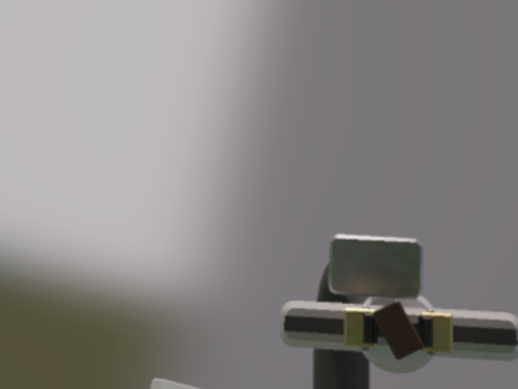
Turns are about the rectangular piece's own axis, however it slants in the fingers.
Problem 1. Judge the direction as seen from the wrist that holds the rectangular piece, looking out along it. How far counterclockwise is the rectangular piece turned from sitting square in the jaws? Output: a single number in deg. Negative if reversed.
-29
